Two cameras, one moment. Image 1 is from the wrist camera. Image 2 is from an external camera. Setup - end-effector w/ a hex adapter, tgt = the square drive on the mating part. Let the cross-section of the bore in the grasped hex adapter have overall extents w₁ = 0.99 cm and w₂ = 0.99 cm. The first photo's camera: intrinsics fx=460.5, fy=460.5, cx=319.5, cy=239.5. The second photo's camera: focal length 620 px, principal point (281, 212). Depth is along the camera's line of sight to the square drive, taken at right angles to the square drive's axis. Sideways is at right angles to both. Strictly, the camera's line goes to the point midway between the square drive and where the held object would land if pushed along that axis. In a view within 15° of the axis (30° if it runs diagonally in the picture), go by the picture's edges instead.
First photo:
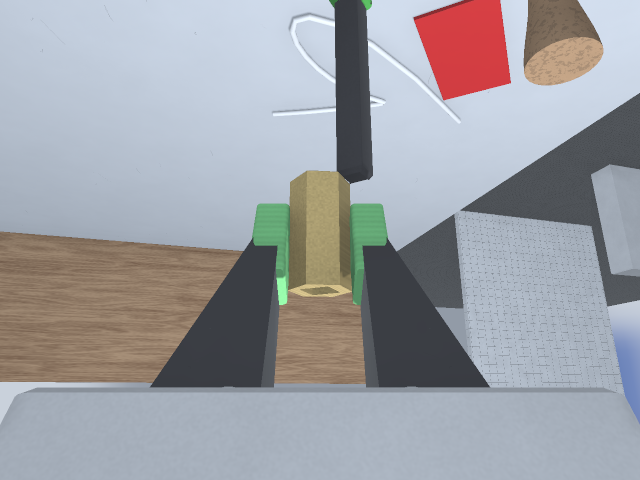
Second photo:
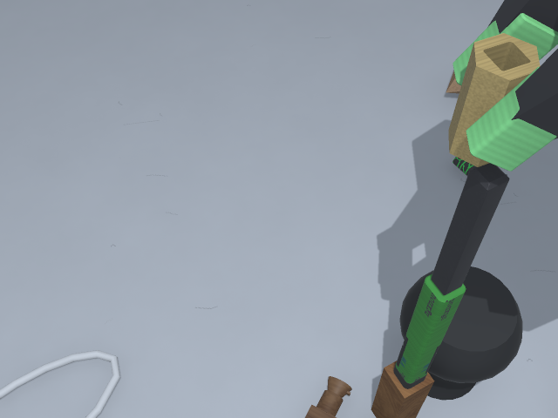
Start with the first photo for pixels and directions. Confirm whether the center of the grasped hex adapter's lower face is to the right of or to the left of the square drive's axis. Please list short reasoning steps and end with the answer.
Leading end at (320, 182), square drive at (355, 177)
Gap along the axis ≈ 0.1 mm
Pushed straight on, it lands at (320, 181)
Its miss has a component of 35.1 px to the left
Scale that way ≈ 2.96 px/mm
Offset = 35.1 / 2.96 = 11.9 mm
Final answer: left
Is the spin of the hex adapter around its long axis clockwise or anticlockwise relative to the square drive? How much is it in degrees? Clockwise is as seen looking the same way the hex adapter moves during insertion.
6 deg clockwise
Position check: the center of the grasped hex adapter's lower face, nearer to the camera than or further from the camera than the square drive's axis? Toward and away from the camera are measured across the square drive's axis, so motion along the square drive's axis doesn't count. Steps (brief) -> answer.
The first photo: leading end at (320, 182), square drive at (355, 177)
The second photo: leading end at (475, 144), square drive at (490, 172)
Let g be the gap along the axis, d the offset away from the first photo's camera, and s the offset to the right in the first photo
s ≈ -11.8 mm
In the first photo it looks 1.1 mm out along the axis: 0.9 g + 0.44 d + 0.02 s = 1.1
In the second photo it looks -7.8 mm across the axis (right is positive): -0.89 d + 0.46 s = -7.8
Solving: g = 0.2 mm, d = 2.7 mm
Final answer: further
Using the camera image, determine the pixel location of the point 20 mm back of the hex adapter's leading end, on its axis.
(320, 237)
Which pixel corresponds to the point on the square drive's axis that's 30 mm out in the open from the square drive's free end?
(357, 264)
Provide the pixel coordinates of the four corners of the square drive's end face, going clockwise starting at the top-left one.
(339, 176), (360, 170), (370, 179), (349, 184)
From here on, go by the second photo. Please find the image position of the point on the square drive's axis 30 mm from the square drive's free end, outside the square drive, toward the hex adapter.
(517, 105)
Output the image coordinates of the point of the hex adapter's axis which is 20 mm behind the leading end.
(490, 101)
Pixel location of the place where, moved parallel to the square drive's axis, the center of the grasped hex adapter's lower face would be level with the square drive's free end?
(475, 144)
